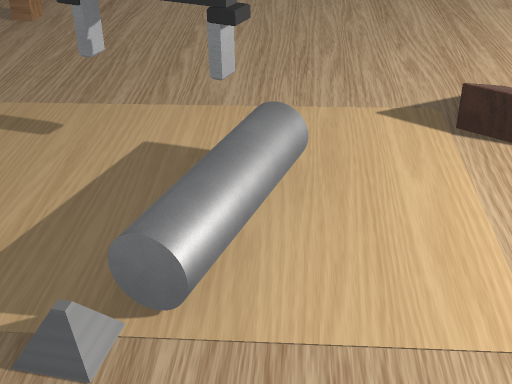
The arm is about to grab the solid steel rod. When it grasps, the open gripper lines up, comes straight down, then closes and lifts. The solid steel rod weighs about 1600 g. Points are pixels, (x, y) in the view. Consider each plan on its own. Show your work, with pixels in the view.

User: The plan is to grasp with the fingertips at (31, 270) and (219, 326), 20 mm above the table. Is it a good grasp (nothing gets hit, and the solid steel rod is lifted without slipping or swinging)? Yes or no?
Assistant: Way in: clear.
Between the pads: nothing. They close 9 mm to the side of it.
Answer: No

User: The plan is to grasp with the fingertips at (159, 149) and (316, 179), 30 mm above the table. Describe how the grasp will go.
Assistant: Way in: clear.
The fingers overlap it by 11 mm from their tips.
They meet a corner or a slope.
That's too steep for friction to hold.
Answer: It slips out of the fingers as they lift.
